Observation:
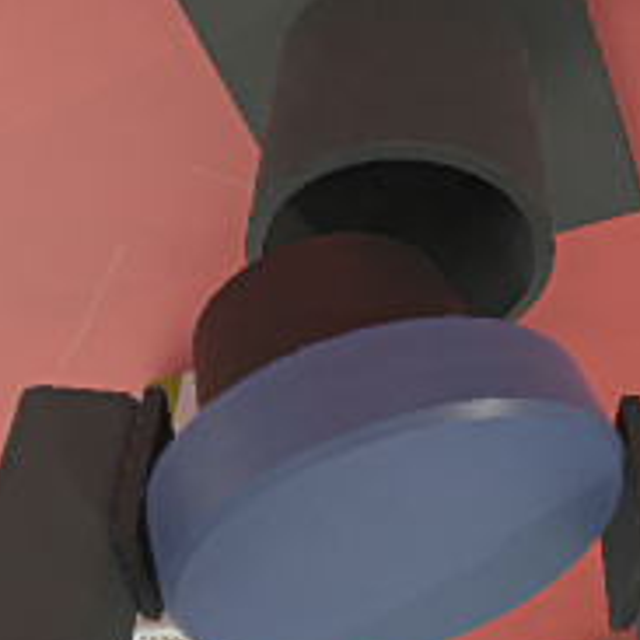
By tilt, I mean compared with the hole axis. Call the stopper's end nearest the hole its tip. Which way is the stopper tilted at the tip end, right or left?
Left
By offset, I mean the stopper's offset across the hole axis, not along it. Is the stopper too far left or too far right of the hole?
left
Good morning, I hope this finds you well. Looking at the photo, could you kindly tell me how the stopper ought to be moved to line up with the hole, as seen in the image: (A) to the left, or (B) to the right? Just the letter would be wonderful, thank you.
B
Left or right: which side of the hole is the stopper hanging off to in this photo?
left
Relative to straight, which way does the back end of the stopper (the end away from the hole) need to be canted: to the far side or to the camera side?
Far side
